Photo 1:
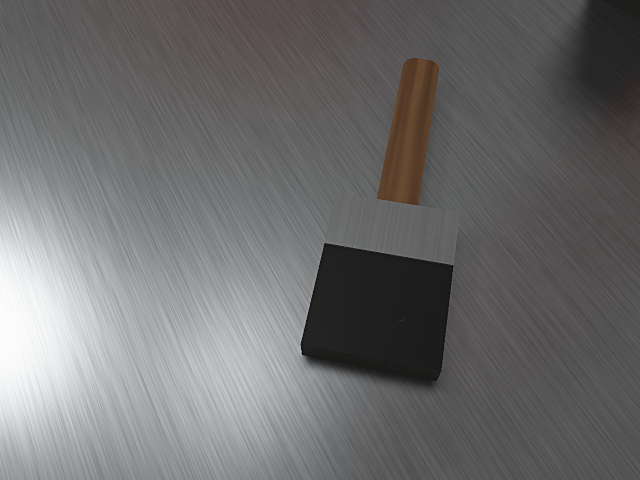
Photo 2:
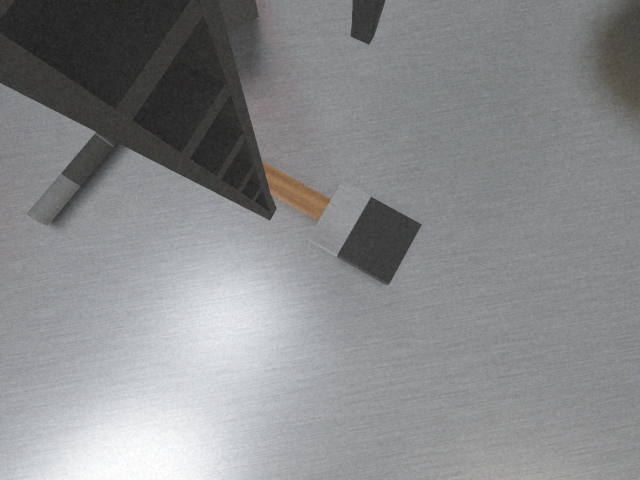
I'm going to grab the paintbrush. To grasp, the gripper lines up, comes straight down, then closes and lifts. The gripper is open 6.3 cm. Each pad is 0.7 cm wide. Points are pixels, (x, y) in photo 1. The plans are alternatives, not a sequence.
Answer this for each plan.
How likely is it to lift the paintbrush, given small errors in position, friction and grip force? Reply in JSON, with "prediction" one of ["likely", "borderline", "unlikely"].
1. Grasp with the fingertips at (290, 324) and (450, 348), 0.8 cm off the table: {"prediction": "likely"}
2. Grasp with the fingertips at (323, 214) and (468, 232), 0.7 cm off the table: {"prediction": "likely"}
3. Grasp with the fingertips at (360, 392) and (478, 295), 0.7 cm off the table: {"prediction": "unlikely"}
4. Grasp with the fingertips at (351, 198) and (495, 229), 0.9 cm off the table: {"prediction": "unlikely"}
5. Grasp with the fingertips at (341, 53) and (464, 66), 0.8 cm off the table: {"prediction": "unlikely"}
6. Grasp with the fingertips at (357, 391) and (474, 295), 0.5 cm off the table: {"prediction": "unlikely"}
